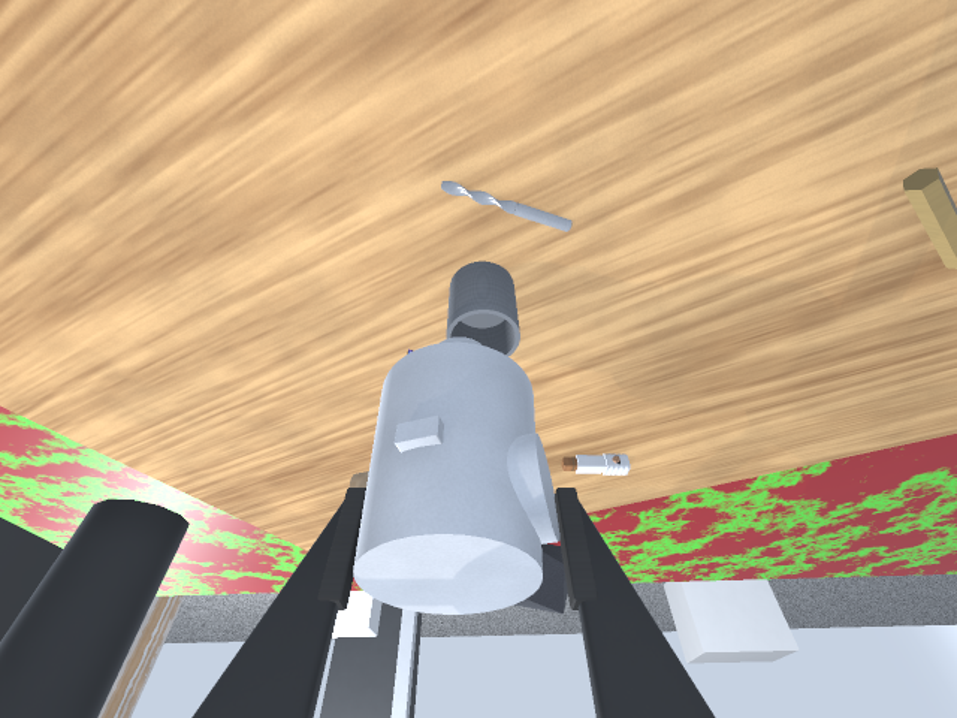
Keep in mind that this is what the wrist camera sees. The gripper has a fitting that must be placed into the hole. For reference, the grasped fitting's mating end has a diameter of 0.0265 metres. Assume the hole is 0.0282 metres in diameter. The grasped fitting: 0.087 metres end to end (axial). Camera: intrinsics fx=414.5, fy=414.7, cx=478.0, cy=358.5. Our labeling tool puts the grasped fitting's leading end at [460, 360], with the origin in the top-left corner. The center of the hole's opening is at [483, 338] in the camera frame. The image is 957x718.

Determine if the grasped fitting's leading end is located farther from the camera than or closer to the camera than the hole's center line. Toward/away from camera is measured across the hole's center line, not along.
farther
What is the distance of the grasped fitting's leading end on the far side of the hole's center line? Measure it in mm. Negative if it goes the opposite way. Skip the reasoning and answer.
2.7
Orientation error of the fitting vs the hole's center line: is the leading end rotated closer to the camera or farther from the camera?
farther
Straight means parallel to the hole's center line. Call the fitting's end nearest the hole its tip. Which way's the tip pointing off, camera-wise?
Away from the camera.
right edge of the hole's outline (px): [515, 339]
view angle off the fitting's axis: 40°
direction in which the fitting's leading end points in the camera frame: [0.00, -0.64, 0.76]
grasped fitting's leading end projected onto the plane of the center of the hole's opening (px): [460, 343]
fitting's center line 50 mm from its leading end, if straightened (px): [456, 467]
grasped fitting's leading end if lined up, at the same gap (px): [483, 356]
